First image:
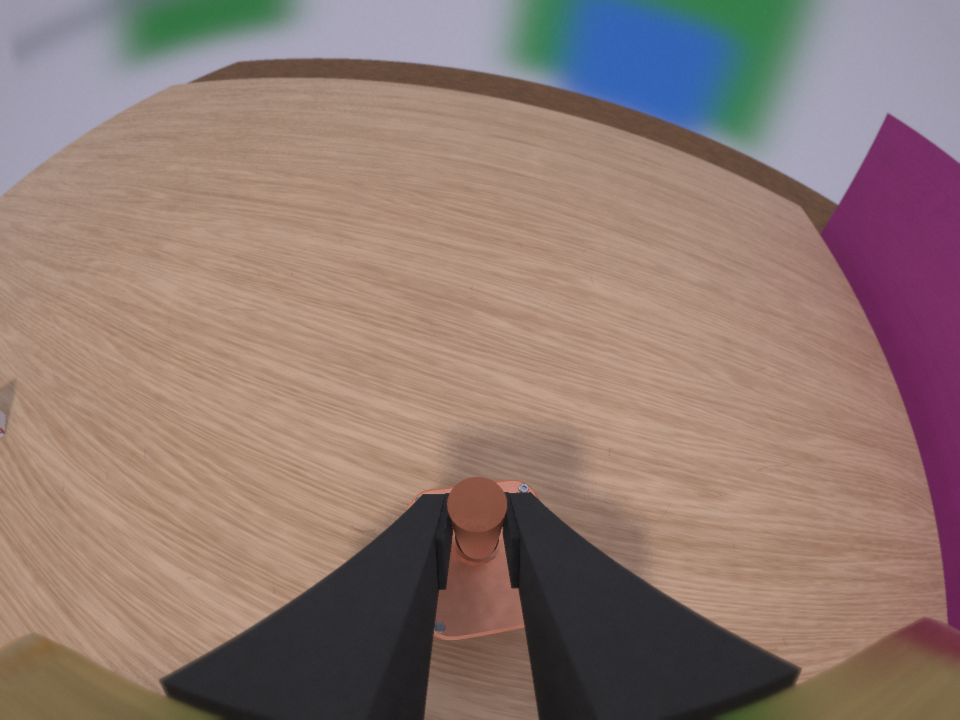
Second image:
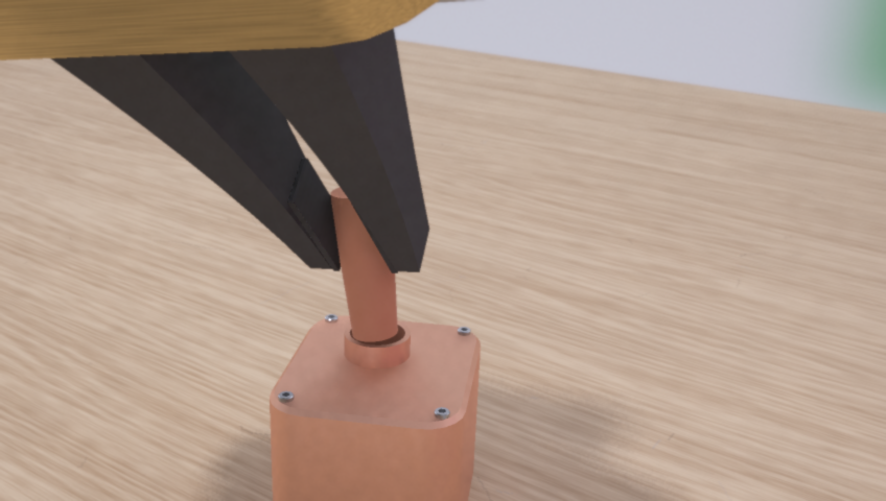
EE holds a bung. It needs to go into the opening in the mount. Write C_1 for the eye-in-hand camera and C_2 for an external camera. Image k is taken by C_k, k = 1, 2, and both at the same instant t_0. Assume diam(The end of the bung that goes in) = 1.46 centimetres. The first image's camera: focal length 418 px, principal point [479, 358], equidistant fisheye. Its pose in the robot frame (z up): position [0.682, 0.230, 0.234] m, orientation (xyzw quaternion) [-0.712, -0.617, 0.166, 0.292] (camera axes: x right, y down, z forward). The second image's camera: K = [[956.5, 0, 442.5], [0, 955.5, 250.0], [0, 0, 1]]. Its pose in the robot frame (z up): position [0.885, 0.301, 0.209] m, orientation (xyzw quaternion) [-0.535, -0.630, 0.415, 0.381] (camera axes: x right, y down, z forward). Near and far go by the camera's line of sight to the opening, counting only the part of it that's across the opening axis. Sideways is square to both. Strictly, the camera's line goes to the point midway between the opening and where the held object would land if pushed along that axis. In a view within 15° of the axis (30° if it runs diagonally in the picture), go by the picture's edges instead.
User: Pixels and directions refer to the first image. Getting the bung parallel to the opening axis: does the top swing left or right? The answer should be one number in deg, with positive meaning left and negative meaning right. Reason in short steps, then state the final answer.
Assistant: Tip at [477, 541]
30 mm back along its center line: [477, 516]
If it were straight, that would be at [490, 517]
The difference has a component of 12.3 px left
At about 3.55 px/mm, that's 12.3 / 3.55 = 3.5 mm
Its top leans asin(3.5 / 30) = 7° that way, so its tip points right
=> -7
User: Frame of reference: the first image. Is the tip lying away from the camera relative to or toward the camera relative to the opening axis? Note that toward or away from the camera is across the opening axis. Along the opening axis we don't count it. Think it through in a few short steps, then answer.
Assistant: The first image: tip at [477, 541], opening at [477, 537]
The second image: tip at [375, 332], opening at [377, 332]
Let g be the gap along the axis, d the offset away from the first image's camera, and s the offset to the right in the first image
s ≈ 0.9 mm
In the first image it looks -1.4 mm out along the axis: 0.27 g + 0.96 d - 0.01 s = -1.4
In the second image it looks 0.0 mm out along the axis: 0.9 g + 0.3 d - 0.33 s = 0.0
Solving: g = 0.9 mm, d = -1.7 mm
=> toward
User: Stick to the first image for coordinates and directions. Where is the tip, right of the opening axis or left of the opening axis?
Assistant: right
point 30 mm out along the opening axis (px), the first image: [489, 512]
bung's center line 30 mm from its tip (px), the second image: [364, 229]
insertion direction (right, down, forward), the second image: [-0.04, 0.93, 0.37]
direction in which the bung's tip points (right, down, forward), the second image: [0.08, 0.94, 0.32]
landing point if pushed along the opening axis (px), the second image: [375, 335]
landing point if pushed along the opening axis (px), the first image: [477, 542]
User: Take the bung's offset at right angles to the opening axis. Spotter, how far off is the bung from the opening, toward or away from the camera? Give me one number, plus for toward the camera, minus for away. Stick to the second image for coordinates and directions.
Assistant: +1.8 mm
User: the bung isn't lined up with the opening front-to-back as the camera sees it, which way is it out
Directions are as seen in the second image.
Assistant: forward, toward the camera
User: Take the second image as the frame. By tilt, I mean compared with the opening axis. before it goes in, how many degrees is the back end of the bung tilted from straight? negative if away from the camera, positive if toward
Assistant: -3°
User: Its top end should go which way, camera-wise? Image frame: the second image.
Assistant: Toward the camera.
